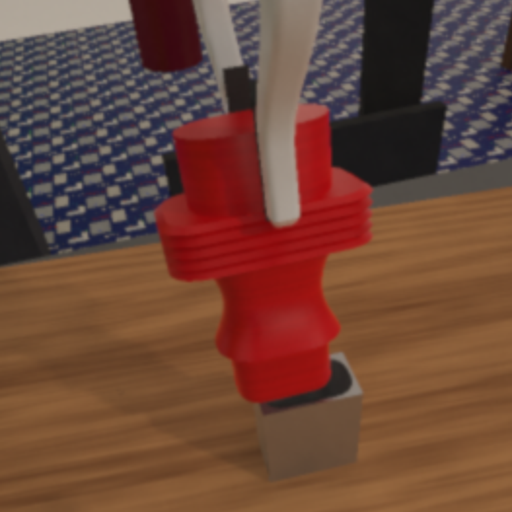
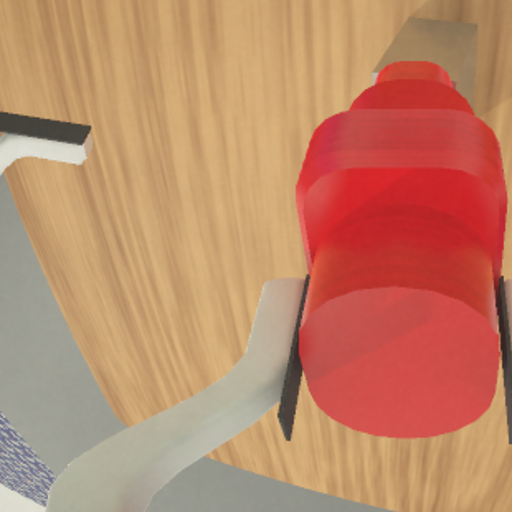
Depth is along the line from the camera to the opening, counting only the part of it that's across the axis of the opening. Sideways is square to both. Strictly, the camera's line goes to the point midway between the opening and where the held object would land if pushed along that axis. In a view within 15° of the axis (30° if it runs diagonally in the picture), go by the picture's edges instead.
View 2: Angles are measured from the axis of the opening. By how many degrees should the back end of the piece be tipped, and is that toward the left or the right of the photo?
10.5°, toward the left.
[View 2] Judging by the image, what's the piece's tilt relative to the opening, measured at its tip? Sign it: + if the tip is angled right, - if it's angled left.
-10.5°
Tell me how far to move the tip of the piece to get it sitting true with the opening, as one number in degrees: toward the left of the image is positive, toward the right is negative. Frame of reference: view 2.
-10.5°
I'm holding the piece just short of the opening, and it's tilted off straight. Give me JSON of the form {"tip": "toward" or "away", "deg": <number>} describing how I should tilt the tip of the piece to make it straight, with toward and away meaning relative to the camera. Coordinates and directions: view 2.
{"tip": "toward", "deg": 4.5}
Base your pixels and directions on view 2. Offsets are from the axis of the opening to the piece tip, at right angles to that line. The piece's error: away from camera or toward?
Toward the camera.
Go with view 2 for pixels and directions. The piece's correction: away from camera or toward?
Away from the camera.
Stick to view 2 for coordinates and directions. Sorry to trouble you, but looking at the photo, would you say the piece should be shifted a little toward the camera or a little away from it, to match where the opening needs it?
away
